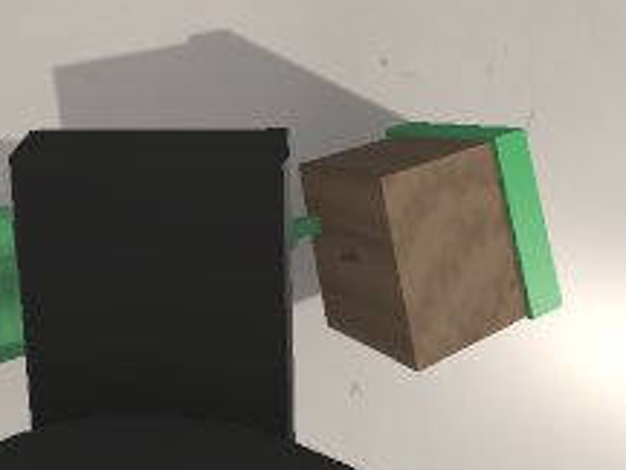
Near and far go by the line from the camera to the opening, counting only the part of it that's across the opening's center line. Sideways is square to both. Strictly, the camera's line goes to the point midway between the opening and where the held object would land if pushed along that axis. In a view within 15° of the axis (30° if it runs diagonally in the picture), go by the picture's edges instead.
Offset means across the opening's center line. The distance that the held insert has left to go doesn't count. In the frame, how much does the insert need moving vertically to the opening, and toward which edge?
6.5 mm, toward the bottom edge

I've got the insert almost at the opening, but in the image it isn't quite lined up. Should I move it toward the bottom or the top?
bottom

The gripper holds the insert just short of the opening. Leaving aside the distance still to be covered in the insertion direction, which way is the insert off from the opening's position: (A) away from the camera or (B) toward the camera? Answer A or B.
A

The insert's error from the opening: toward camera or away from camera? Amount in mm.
Away from camera, 5.1 mm.

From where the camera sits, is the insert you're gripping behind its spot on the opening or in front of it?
Behind

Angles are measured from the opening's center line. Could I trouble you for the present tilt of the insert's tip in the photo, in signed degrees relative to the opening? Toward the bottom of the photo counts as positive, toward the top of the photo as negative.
+1.9°
